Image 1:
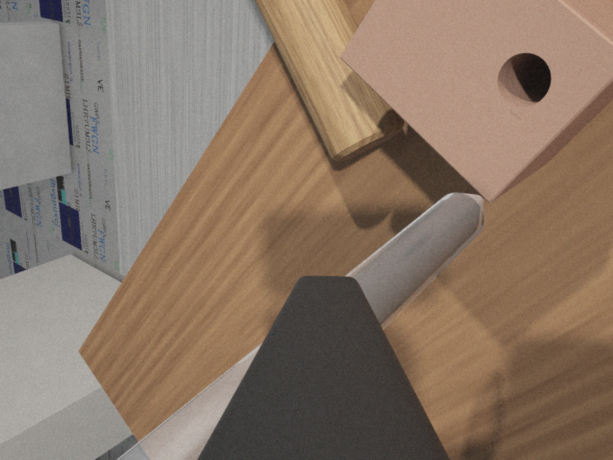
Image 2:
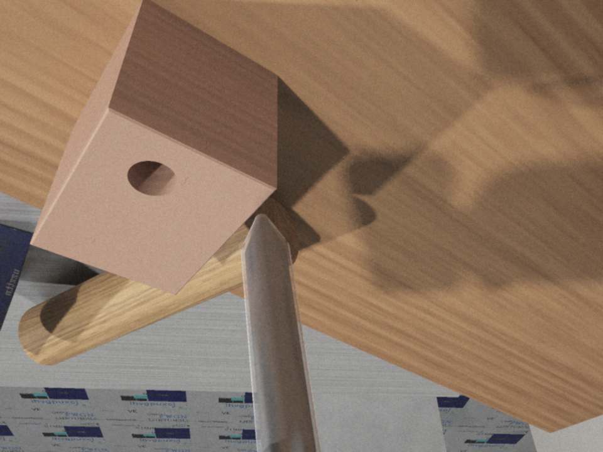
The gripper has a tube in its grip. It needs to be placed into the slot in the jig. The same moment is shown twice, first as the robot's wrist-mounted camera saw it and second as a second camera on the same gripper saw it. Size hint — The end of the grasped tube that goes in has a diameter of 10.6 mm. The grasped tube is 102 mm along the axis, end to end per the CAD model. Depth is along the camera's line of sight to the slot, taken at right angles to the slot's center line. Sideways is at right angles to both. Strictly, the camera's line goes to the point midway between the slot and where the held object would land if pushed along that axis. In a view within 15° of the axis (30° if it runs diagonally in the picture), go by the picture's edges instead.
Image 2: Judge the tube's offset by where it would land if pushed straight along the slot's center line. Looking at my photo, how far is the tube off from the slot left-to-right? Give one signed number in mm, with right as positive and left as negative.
+25.5 mm
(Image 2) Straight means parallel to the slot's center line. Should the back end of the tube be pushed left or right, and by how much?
Left, 6°
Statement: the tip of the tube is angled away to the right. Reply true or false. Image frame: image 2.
false
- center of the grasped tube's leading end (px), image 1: (477, 200)
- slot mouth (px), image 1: (523, 80)
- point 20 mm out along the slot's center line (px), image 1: (489, 90)
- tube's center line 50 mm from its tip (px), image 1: (356, 309)
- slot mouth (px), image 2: (152, 178)
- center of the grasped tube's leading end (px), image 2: (261, 217)
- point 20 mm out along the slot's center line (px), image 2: (138, 245)
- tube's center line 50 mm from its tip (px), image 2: (286, 433)
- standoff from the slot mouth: 9.3 mm
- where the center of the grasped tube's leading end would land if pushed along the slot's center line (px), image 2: (262, 188)
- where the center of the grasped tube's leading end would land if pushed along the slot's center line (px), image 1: (492, 190)
